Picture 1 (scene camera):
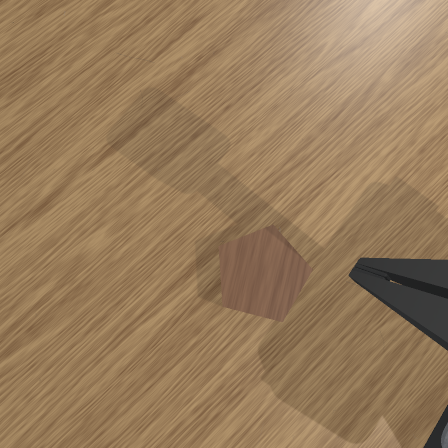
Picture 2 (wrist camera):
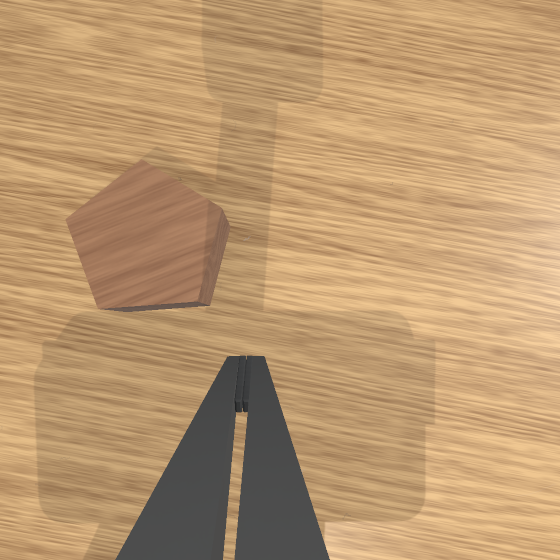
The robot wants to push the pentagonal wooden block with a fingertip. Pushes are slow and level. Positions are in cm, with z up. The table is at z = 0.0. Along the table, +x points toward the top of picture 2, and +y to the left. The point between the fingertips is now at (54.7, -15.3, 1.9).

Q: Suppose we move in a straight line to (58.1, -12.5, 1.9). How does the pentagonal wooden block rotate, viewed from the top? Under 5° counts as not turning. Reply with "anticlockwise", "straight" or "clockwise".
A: straight
